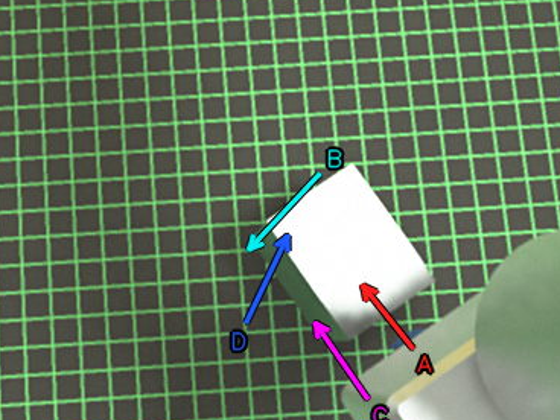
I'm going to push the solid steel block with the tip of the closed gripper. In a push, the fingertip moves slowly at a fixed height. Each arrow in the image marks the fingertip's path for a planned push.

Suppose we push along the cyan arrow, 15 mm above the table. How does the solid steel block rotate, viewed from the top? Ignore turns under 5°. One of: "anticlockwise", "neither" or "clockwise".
anticlockwise
